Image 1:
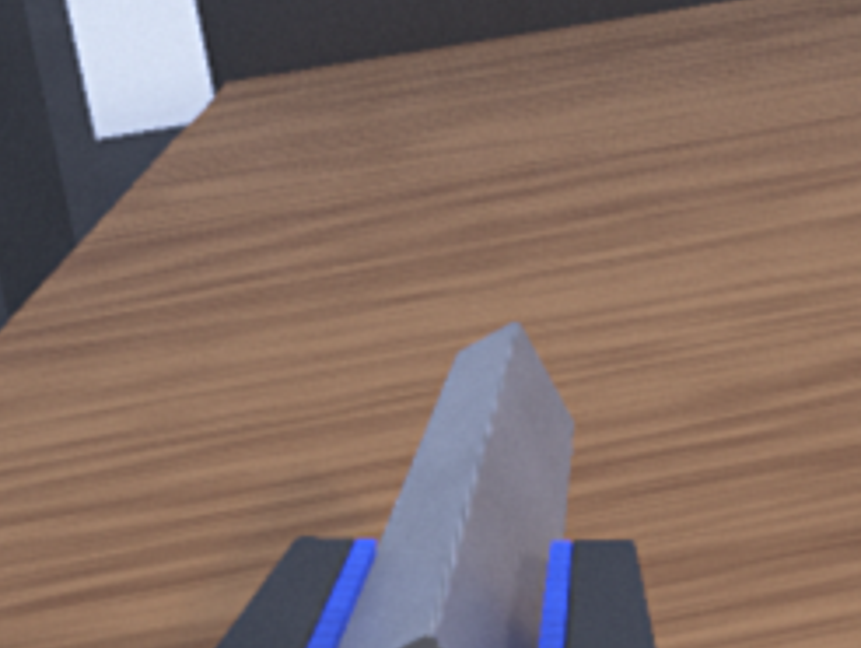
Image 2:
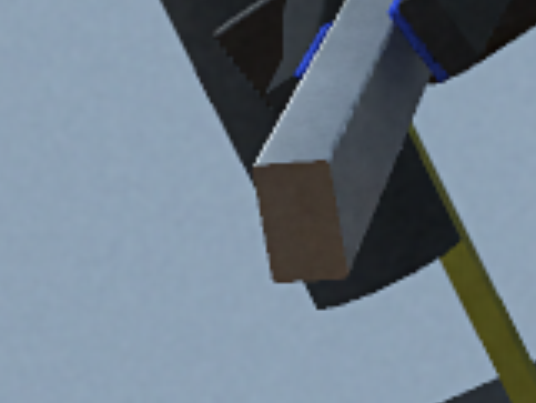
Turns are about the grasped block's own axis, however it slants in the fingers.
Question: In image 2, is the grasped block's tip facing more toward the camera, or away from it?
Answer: Toward

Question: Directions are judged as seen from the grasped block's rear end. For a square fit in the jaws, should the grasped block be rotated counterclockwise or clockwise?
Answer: Clockwise
